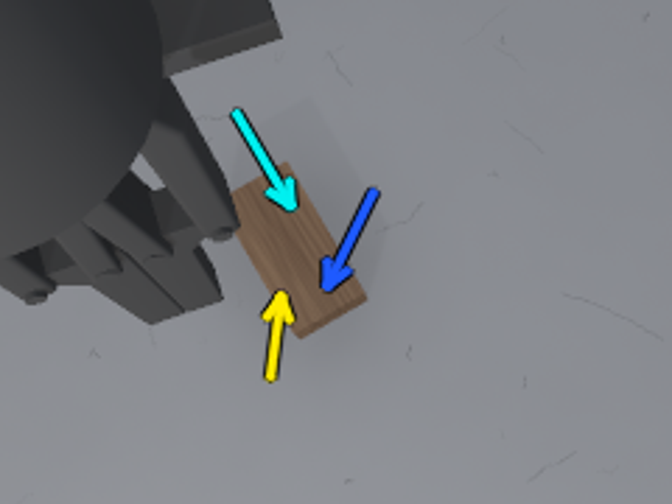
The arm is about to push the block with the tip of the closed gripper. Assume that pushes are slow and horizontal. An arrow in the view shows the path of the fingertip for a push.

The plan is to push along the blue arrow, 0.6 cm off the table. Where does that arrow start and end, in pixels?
From [373, 192] to [327, 286]

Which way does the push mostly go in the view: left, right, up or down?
down

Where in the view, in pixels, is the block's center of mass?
[293, 251]

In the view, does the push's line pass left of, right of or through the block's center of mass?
Right of it

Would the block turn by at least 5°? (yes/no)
yes
